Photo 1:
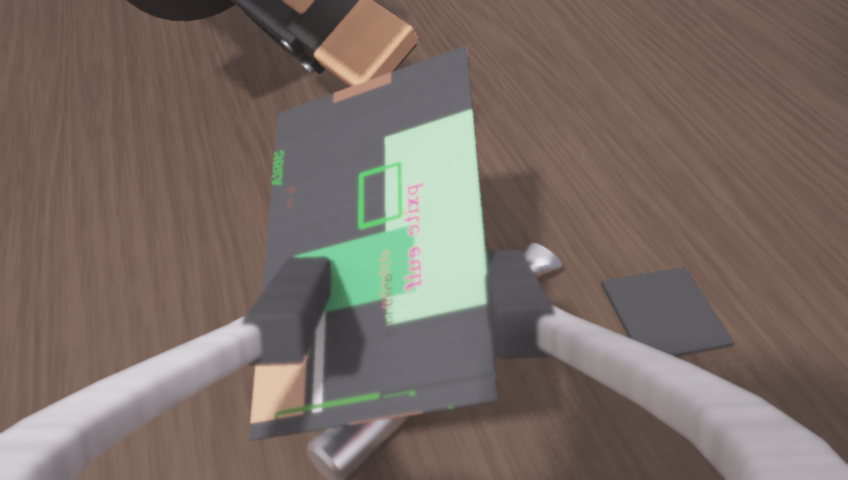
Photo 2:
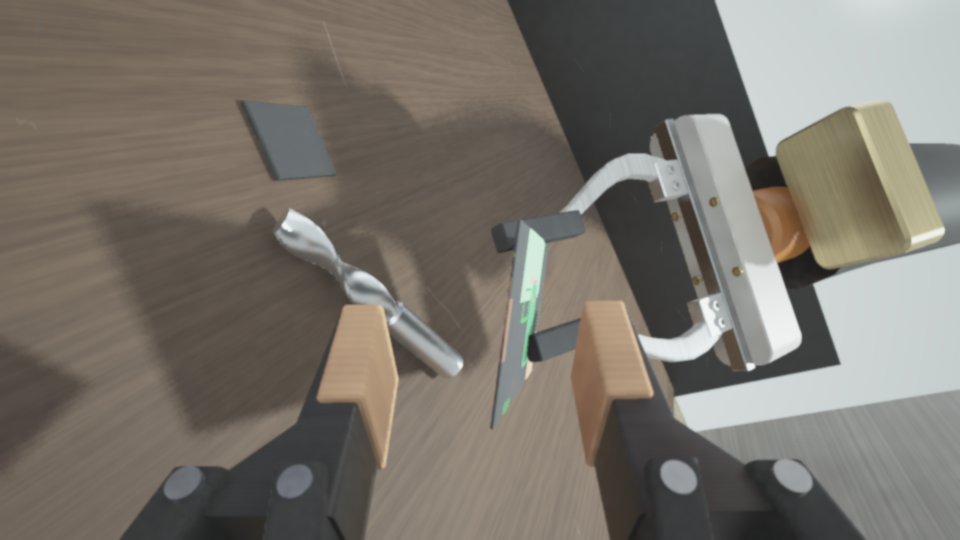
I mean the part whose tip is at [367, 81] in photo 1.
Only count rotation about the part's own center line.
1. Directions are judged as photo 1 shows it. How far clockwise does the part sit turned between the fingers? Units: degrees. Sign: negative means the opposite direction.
-24.0
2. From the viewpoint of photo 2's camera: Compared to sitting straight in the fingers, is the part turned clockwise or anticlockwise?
clockwise
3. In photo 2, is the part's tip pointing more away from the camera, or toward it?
toward
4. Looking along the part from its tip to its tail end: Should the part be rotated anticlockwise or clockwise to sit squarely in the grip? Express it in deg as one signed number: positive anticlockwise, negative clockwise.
24.0
